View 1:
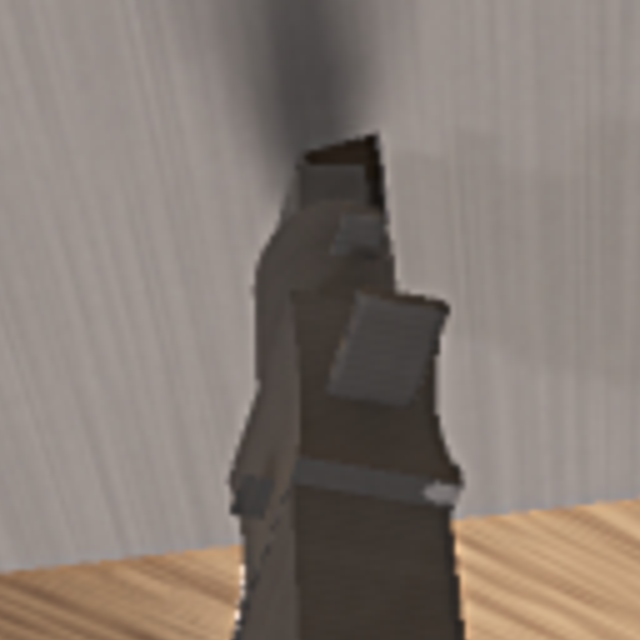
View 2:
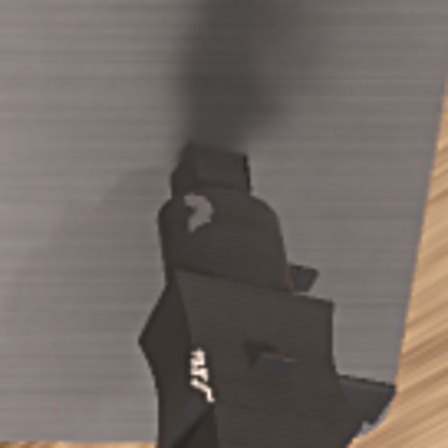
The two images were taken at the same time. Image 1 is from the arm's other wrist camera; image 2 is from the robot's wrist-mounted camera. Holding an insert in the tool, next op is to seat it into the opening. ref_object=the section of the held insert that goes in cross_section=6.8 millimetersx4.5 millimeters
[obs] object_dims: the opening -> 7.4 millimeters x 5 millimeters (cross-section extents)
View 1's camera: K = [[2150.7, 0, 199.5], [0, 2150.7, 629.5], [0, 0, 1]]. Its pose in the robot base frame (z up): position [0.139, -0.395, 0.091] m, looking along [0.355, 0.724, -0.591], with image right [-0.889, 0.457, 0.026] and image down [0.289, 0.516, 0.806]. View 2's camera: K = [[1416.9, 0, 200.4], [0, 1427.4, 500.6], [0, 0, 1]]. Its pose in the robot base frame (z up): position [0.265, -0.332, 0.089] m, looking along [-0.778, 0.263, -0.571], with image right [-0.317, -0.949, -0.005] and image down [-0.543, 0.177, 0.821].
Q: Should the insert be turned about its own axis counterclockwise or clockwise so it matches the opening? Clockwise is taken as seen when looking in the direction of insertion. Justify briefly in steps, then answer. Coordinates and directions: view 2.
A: Across its leading end, its midline runs from [177, 157] to [239, 172]
Matched to the opening, that would run from [175, 167] to [242, 162]
So it's rolled about 22° clockwise
=> Counterclockwise

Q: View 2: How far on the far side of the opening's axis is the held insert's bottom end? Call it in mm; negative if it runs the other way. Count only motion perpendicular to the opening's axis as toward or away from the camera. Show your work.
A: View 2: leading end at [209, 164], opening at [215, 175]
View 1: leading end at [318, 199], opening at [344, 183]
Let g be the gap along the axis, d the offset away from view 2's camera, and s the offset to the right in view 2
s ≈ -0.7 mm
In view 2 it looks -1.0 mm out along the axis: 0.67 g + 0.74 d = -1.0
In view 1 it looks -1.8 mm across the axis (right is positive): 1.0 d - 0.03 s = -1.8
Solving: g = 0.5 mm, d = -1.8 mm
=> -1.8

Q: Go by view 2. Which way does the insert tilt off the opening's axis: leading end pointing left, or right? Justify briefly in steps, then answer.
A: Leading end at [209, 164]
30 mm back along its center line: [249, 404]
If it were straight, that would be at [208, 407]
The difference has a component of 41.3 px right
At about 11.71 px/mm, that's 41.3 / 11.71 = 3.5 mm
Its tail end leans asin(3.5 / 30) = 7° that way, so its leading end points left
=> Left

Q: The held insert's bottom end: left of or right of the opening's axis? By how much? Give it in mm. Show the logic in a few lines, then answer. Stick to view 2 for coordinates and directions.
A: Leading end at [209, 164], opening at [215, 175]
Gap along the axis ≈ 0.5 mm
Pushed straight in, it lands at [209, 161]
Its miss has a component of 6.8 px left
Scale that way ≈ 10.18 px/mm
Offset = 6.8 / 10.18 = 0.7 mm
=> 0.7 mm left
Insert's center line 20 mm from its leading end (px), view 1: [331, 397]
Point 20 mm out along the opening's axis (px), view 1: [365, 407]
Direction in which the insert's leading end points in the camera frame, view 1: [0.00, -0.73, 0.68]
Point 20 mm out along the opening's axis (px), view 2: [216, 329]
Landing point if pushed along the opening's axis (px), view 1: [317, 194]

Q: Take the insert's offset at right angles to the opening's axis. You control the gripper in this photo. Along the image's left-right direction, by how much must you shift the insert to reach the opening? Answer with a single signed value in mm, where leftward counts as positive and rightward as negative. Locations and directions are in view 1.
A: -1.8 mm

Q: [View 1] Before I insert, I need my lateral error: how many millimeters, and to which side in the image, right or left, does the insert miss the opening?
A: 1.8 mm, left
